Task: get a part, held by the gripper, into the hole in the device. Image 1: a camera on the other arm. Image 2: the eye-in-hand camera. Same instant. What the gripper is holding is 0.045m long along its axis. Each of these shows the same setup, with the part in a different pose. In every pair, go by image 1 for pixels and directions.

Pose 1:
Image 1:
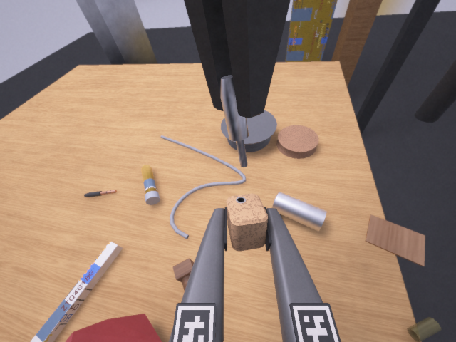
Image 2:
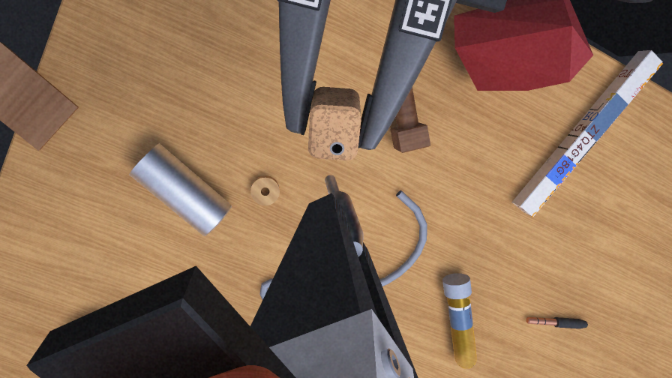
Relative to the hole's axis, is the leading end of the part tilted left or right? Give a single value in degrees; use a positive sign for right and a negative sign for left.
+8
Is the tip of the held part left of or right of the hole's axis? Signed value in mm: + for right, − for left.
+2
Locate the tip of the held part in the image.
(244, 166)

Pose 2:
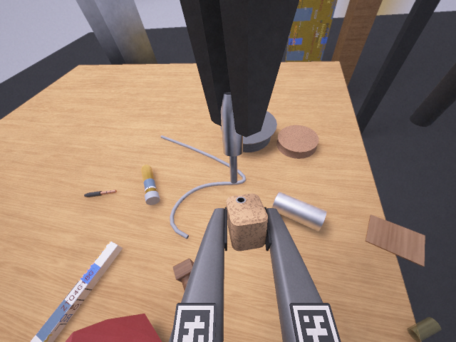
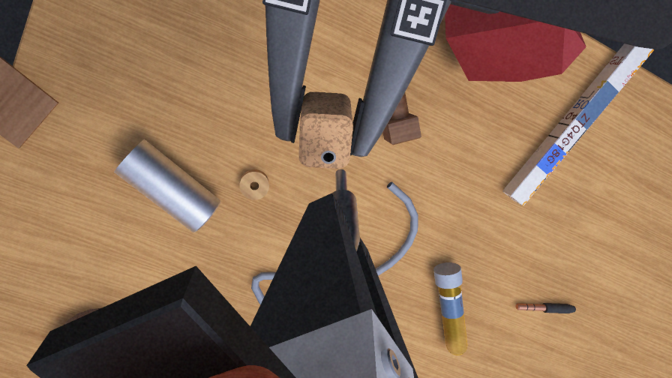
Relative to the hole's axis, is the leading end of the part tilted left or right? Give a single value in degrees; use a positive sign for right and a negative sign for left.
0
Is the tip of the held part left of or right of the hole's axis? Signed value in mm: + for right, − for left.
-4
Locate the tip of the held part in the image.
(234, 182)

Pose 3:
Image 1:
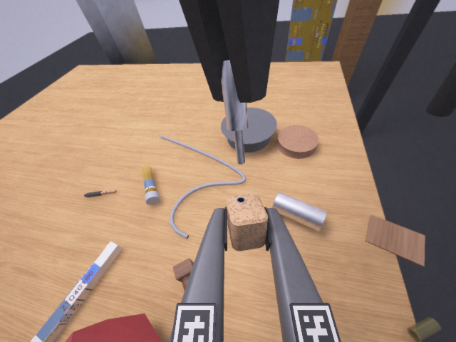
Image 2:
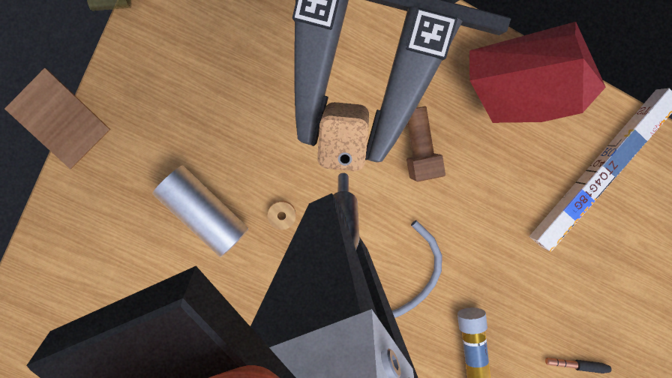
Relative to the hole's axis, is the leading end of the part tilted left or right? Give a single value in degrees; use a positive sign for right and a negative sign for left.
+5
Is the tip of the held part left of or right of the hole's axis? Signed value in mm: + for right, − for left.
0
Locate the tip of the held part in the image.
(241, 163)
